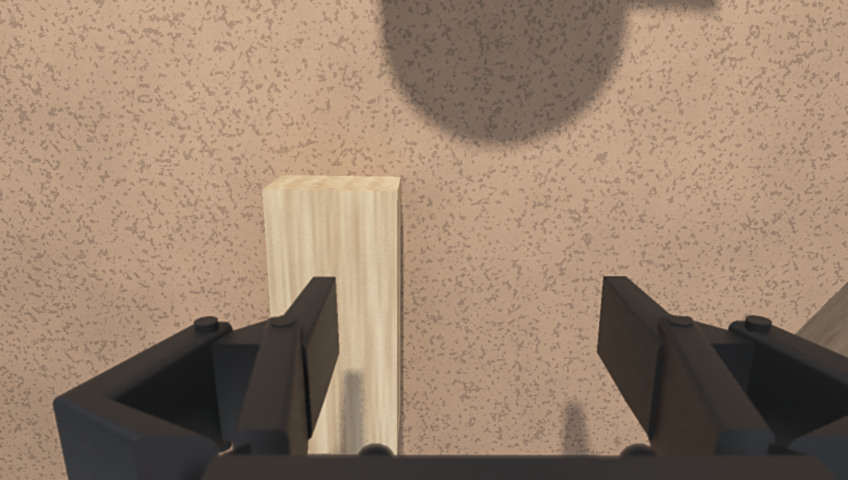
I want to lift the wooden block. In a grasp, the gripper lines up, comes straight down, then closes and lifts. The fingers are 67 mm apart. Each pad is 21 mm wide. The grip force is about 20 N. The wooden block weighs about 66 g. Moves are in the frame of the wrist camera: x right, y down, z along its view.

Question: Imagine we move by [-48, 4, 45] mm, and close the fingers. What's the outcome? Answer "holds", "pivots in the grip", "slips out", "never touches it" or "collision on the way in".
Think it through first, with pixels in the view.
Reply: Open fingertips: [213, 309] and [414, 309]
Their height above the table: 31 mm
Way in: clear.
Between the pads: nothing. They close 5 mm short of it.
Answer: never touches it
